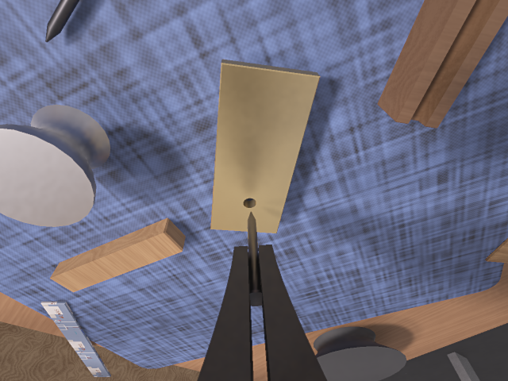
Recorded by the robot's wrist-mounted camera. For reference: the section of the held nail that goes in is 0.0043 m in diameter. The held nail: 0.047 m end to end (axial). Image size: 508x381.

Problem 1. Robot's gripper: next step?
It's lined up and straight, so slide it straight in.
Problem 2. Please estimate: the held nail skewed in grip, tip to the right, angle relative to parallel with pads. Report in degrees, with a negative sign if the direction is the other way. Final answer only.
0
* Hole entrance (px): x=249, y=203
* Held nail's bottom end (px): x=251, y=211
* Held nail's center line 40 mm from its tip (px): x=255, y=282
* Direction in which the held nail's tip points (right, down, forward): [-0.05, -0.62, 0.78]
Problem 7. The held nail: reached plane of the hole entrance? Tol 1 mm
No
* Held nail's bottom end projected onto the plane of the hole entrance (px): x=250, y=202
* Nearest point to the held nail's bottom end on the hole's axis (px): x=250, y=212
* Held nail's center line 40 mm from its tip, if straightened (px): x=255, y=282
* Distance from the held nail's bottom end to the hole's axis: 0.6 mm
